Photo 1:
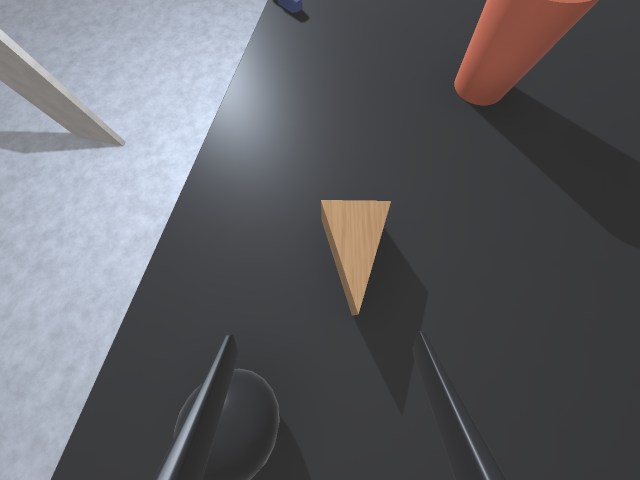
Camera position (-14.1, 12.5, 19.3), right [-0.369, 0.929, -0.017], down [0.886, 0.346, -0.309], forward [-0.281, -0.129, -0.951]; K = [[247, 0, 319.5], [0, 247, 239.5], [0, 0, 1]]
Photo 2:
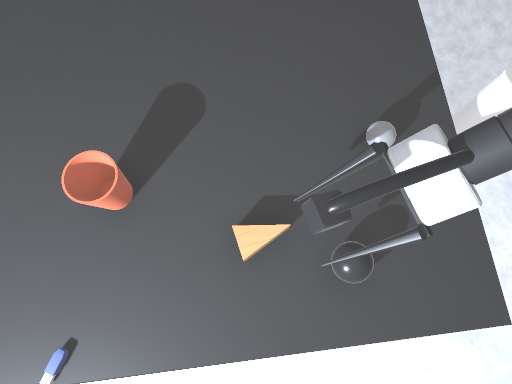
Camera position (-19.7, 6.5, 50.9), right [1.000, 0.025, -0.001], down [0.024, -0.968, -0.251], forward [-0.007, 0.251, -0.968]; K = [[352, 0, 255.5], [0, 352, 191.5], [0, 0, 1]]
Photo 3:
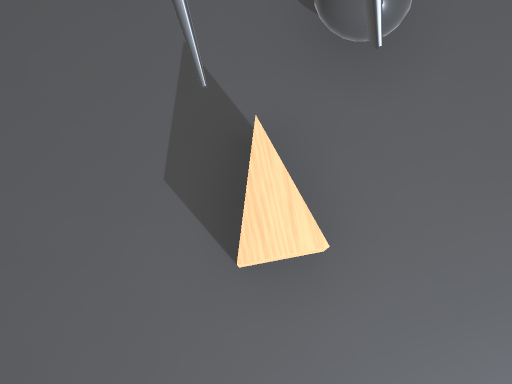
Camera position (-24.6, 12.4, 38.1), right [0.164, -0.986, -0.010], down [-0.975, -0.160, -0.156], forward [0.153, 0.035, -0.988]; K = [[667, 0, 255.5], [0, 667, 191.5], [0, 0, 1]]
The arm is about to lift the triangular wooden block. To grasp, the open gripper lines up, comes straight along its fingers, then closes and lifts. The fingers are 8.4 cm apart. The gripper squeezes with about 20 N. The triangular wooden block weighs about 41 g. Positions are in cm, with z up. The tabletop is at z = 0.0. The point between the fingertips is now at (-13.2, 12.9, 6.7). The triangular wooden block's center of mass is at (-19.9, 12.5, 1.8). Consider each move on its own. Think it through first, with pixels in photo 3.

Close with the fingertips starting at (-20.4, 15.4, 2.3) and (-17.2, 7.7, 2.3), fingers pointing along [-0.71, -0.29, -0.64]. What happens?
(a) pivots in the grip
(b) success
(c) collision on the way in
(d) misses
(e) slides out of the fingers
Open fingertips: (219, 210) and (369, 175)
Their height above the table: 2.3 cm
Way in: clear.
The fingers overlap it by 3.1 cm from their tips.
Width at the pads: 2.9 cm
Once gripped, the pads press on it about 20° from head-on.
Weight: about 41 g
Center of mass: (273, 211)
The pads can hold that.
Answer: b

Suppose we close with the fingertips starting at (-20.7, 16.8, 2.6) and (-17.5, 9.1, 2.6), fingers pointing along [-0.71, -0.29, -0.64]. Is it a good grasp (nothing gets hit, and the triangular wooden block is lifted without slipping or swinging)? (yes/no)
Open fingertips: (191, 211) and (343, 176)
Their height above the table: 2.6 cm
Way in: clear.
The fingers overlap it by 2.5 cm from their tips.
Width at the pads: 2.8 cm
Once gripped, the pads press on it about 20° from head-on.
Weight: about 41 g
Center of mass: (273, 211)
The pads can hold that.
Answer: yes

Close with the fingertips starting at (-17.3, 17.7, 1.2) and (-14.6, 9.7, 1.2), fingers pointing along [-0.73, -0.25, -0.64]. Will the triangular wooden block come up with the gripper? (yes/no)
Open fingertips: (191, 153) and (337, 129)
Their height above the table: 1.2 cm
Way in: clear.
The fingers overlap it by 1.9 cm from their tips.
Width at the pads: 0.7 cm
Once gripped, the pads press on it about 20° from head-on.
Weight: about 41 g
Center of mass: (273, 211)
The pads can hold that.
Answer: yes

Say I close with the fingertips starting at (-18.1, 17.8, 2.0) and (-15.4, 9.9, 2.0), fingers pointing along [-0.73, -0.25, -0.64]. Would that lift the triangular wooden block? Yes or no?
Open fingertips: (183, 164) and (333, 139)
Their height above the table: 2.0 cm
Way in: clear.
The fingers overlap it by 2.3 cm from their tips.
Width at the pads: 1.2 cm
Once gripped, the pads press on it about 20° from head-on.
Weight: about 41 g
Center of mass: (273, 211)
The pads can hold that.
Answer: Yes

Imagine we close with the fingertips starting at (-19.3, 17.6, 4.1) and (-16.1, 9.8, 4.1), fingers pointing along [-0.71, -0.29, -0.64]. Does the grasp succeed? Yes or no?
Open fingertips: (180, 178) and (337, 142)
Their height above the table: 4.1 cm
Way in: clear.
The fingers overlap it by 0.3 cm from their tips.
They meet a corner or a slope.
That's too steep for friction to hold.
Answer: No

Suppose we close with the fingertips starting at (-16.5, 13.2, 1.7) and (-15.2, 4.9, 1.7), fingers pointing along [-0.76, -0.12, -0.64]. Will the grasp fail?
Open fingertips: (271, 150) and (422, 151)
Their height above the table: 1.7 cm
Way in: a finger hits the triangular wooden block at (267, 139).
Answer: Yes
